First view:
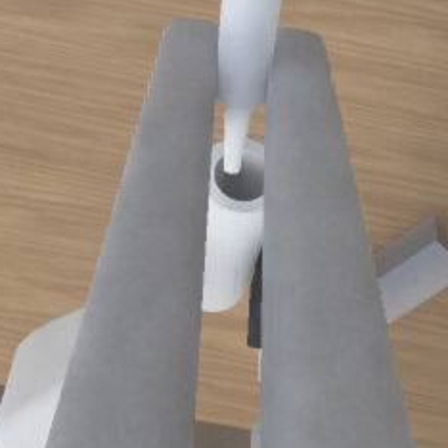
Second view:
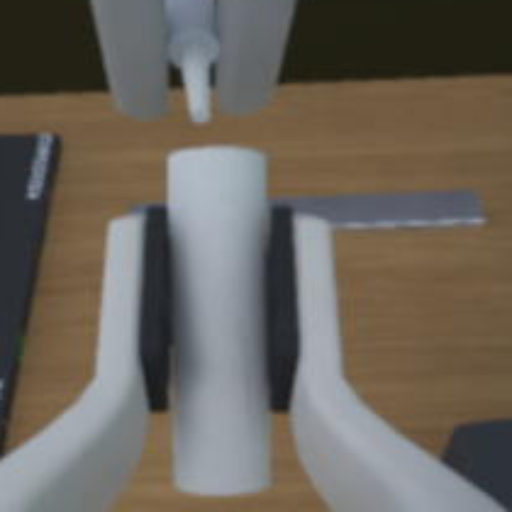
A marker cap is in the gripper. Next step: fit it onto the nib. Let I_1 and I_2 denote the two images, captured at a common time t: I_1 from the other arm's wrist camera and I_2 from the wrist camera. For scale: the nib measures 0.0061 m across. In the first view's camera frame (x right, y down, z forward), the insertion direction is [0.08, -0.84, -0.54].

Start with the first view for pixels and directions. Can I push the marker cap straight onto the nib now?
Not yet. Tilt the marker cap's tail end 4.2° right and 31.3° toward the camera, pivoting on its leading end. Shift the marker cap 1 mm left and 3 mm toward the camera. Then slide it straight on.
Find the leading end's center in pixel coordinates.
[242, 175]
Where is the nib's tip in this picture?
[231, 168]
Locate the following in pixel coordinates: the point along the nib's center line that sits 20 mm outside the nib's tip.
[215, 310]
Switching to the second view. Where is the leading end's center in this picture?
[216, 155]
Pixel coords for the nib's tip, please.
[200, 116]
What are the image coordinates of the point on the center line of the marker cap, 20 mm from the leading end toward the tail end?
[220, 355]
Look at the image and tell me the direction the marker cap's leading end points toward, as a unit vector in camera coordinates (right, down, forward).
[-0.02, -1.00, -0.02]
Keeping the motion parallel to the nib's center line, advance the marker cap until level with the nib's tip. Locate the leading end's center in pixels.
[214, 136]
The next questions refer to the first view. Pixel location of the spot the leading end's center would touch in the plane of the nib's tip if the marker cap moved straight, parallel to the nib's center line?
[244, 155]
